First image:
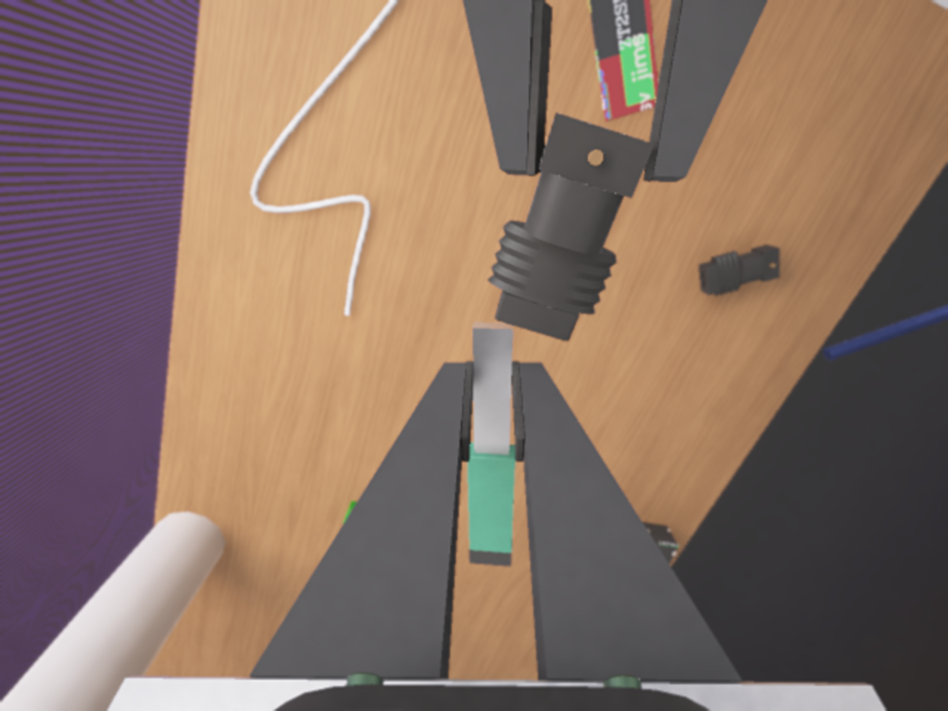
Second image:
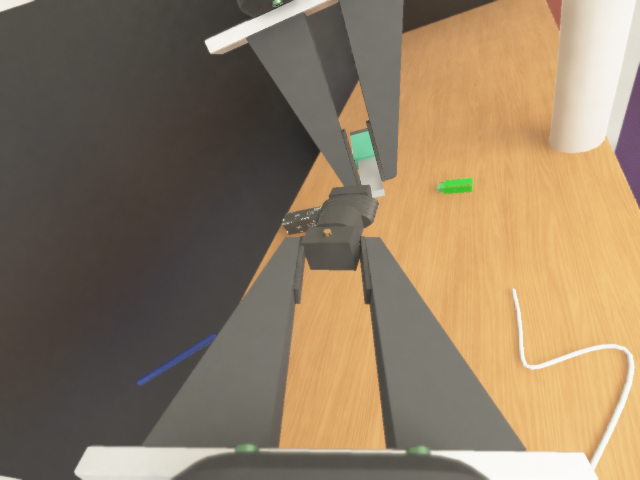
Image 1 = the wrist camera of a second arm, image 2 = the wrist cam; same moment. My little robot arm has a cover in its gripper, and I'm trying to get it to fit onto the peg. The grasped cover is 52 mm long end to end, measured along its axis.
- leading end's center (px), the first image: (532, 321)
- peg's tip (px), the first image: (493, 325)
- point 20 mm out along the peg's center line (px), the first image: (493, 260)
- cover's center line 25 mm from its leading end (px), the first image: (561, 238)
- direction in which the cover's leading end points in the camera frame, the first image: [-0.26, 0.82, 0.51]
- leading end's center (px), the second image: (353, 196)
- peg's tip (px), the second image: (373, 194)
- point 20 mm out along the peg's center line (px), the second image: (377, 212)
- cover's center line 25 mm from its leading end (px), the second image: (342, 222)
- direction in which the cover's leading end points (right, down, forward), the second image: [0.27, -0.65, 0.71]
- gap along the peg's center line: 0.0032 m
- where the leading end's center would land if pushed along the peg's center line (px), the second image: (352, 194)
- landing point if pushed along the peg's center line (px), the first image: (531, 331)
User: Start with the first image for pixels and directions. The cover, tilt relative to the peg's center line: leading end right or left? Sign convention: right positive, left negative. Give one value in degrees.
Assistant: -15
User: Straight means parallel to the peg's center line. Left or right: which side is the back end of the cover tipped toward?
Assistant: Right
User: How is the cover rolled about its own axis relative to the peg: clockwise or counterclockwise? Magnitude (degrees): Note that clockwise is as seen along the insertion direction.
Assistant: 2° clockwise
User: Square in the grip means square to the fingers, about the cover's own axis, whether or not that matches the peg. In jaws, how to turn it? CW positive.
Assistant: +13°
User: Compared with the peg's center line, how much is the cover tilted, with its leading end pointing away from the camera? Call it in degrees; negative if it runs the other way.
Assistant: 1
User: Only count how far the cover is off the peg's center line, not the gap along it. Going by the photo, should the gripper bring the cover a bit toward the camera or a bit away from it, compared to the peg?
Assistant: A bit away from the camera, 3.6 mm.
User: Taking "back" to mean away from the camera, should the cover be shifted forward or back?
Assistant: back
